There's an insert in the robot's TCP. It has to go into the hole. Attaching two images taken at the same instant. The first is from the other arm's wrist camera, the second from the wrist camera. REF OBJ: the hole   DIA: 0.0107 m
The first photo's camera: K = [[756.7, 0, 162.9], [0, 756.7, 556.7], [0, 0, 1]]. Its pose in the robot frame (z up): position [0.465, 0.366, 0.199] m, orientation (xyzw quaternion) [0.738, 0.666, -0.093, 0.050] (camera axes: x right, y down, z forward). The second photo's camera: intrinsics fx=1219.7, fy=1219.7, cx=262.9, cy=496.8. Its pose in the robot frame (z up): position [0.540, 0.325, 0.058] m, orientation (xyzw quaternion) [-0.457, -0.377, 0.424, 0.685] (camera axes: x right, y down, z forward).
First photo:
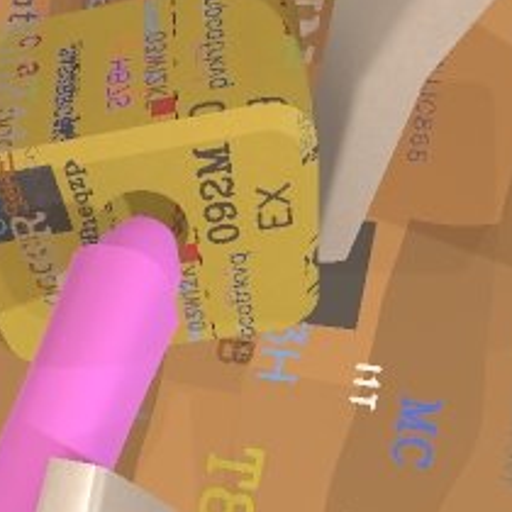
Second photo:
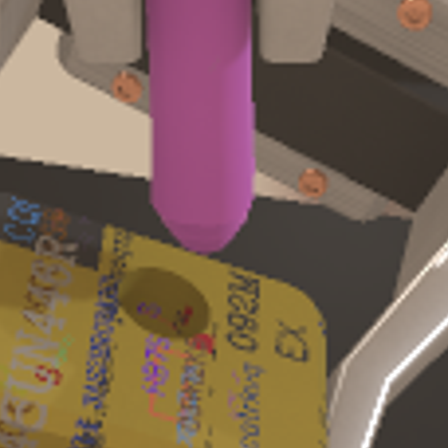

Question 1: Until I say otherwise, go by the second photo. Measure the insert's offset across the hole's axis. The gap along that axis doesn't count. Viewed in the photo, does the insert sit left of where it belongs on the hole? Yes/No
No
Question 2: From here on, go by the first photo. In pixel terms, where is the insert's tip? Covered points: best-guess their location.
(149, 238)
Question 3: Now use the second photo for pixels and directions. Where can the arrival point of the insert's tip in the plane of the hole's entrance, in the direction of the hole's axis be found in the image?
(183, 278)
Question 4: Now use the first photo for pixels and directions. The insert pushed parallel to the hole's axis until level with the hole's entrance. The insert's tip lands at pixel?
(149, 193)
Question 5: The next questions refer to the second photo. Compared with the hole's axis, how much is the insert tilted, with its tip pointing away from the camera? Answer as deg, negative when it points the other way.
+9
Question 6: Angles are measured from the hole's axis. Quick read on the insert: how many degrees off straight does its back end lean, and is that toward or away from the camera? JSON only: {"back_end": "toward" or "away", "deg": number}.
{"back_end": "toward", "deg": 9}
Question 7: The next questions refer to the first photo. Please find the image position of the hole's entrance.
(142, 231)
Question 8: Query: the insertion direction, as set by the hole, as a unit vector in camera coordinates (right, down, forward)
[-0.01, -0.90, 0.44]
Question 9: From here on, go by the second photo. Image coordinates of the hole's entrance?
(164, 302)
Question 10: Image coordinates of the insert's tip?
(204, 233)
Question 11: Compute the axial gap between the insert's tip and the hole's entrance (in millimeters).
7 mm
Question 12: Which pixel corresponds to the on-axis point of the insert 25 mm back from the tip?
(200, 26)
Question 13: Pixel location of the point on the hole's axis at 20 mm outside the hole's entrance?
(230, 159)
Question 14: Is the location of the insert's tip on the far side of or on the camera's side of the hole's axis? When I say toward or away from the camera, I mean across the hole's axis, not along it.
Far side
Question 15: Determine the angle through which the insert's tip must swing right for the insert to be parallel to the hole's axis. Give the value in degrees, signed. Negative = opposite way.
-19
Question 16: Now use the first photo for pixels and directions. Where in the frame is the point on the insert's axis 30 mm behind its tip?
(44, 487)
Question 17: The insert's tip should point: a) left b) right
a
